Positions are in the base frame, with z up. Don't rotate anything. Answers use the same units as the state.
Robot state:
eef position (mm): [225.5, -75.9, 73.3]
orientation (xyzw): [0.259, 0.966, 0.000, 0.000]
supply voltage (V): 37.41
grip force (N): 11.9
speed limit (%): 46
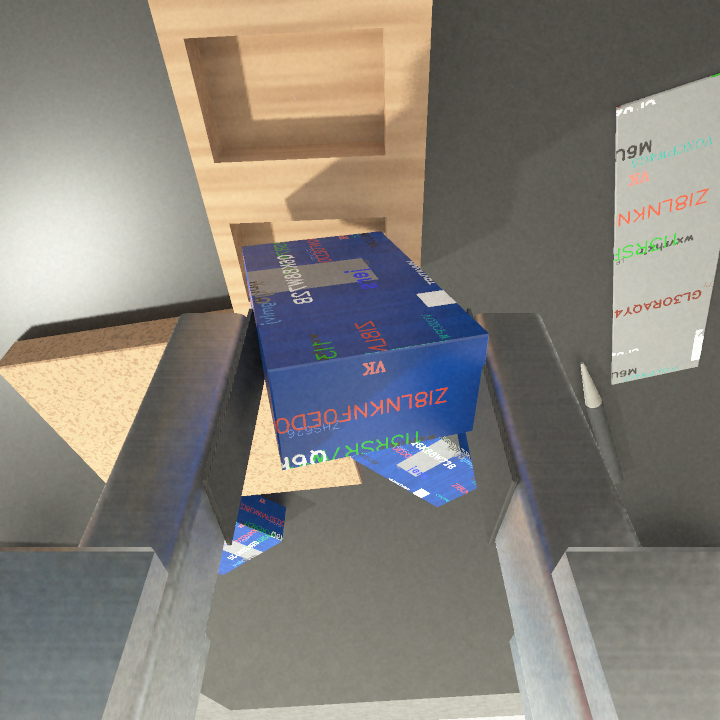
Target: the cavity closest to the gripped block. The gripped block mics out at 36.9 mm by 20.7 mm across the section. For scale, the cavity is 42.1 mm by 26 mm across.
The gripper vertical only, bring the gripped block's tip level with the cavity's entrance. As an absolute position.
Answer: [225.5, -75.9, 65.5]
